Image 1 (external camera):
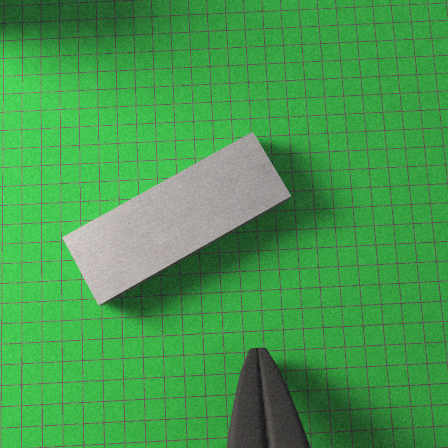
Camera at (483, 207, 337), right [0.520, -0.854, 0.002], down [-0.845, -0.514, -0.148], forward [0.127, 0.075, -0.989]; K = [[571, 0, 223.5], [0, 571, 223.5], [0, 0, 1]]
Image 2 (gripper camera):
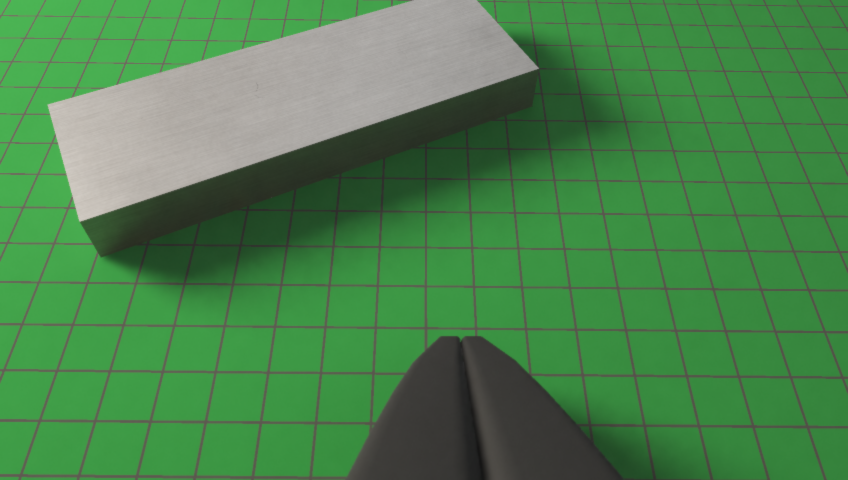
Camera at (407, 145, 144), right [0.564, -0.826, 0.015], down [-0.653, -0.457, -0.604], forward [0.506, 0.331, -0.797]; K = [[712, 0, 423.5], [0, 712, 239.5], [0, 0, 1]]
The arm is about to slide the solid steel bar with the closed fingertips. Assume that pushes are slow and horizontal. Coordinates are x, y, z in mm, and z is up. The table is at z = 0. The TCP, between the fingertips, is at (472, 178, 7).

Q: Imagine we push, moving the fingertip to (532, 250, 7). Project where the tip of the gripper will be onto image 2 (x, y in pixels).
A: (361, 80)

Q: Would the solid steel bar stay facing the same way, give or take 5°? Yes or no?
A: No
